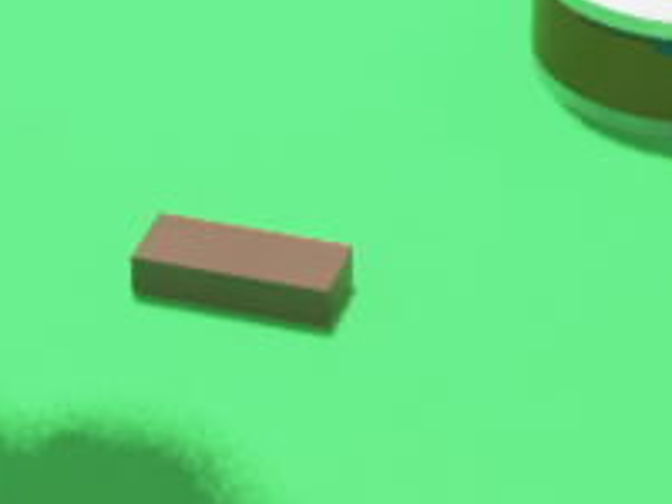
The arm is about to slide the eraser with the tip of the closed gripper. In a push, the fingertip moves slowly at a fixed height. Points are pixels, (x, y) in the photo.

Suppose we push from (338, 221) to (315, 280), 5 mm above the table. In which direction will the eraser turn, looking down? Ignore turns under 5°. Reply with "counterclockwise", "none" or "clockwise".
clockwise
